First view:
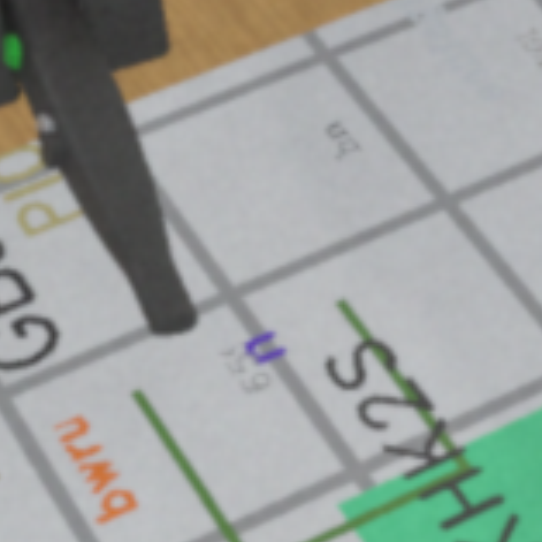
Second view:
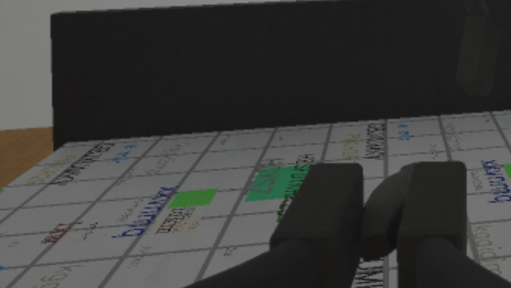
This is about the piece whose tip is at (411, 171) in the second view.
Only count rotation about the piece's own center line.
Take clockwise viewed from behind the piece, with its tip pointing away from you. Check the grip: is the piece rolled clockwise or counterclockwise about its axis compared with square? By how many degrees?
Counterclockwise, 17°
